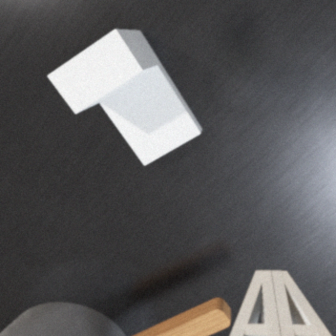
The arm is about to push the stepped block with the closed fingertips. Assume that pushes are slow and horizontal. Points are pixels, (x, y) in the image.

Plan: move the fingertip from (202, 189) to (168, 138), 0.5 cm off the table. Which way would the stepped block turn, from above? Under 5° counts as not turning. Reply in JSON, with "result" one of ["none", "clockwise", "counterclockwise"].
{"result": "none"}

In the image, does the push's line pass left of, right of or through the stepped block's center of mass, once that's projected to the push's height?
Through it

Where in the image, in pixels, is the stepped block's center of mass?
(125, 86)

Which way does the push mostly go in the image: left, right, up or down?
up
